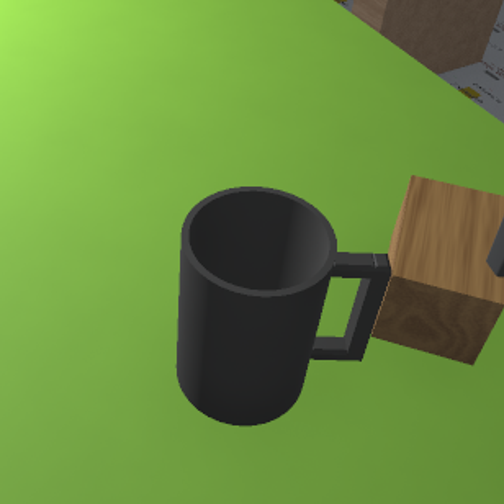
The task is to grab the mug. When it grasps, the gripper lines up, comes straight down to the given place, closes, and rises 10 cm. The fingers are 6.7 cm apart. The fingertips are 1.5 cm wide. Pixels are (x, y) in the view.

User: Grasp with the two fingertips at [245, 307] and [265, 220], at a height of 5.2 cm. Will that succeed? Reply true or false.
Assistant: true
